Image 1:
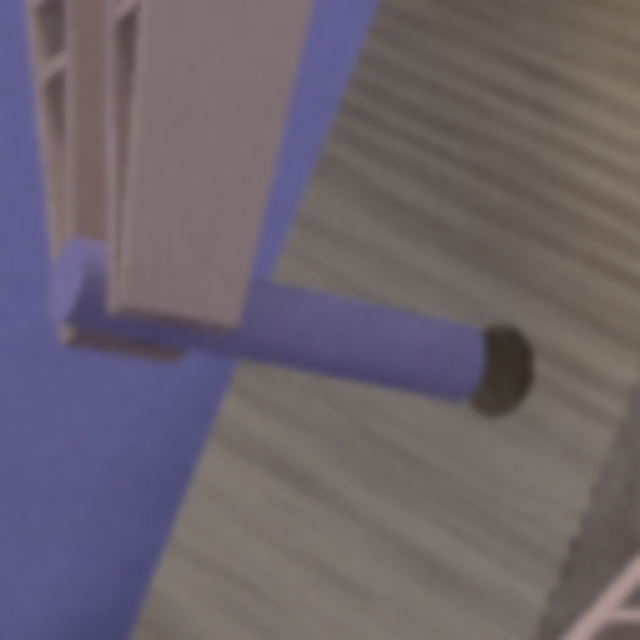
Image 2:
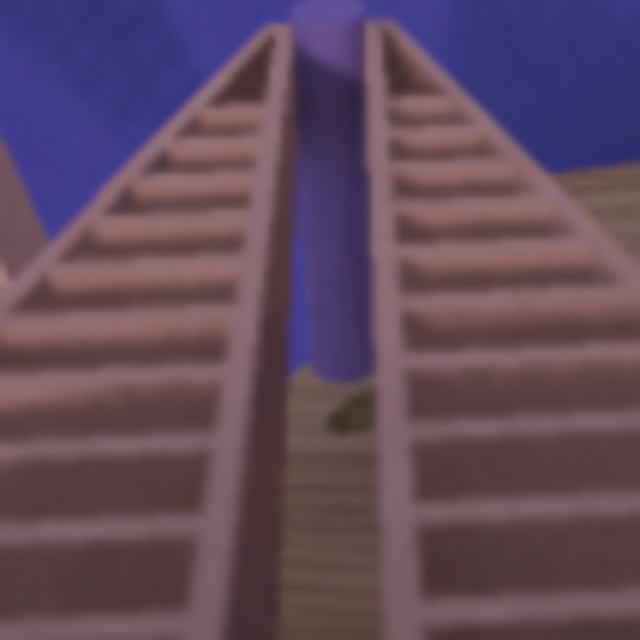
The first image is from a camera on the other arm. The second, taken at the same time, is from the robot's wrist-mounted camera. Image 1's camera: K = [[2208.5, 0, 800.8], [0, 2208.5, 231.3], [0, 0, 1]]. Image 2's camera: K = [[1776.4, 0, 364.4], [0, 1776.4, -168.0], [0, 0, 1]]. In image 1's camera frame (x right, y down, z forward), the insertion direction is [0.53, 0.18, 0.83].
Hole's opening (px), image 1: (497, 370)
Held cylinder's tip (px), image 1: (463, 363)
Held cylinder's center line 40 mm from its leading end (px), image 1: (78, 282)
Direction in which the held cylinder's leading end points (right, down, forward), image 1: [0.77, 0.22, 0.60]
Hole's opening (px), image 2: (366, 410)
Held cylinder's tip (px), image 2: (346, 363)
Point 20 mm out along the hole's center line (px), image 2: (302, 245)
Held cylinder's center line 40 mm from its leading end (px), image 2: (327, 21)
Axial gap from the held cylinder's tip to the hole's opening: 5.8 mm
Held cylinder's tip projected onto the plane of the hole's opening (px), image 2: (364, 410)
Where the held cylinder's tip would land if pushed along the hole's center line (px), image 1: (500, 370)
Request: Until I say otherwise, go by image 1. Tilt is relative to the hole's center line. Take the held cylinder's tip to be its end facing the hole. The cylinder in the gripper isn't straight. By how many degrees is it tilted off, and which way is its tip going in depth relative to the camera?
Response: 19°, tip toward the camera
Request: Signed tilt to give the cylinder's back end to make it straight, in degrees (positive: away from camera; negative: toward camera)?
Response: -19°
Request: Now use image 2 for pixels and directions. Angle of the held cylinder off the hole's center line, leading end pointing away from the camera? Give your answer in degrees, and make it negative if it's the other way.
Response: 11
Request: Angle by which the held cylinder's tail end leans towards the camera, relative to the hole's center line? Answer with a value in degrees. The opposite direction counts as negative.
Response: 11
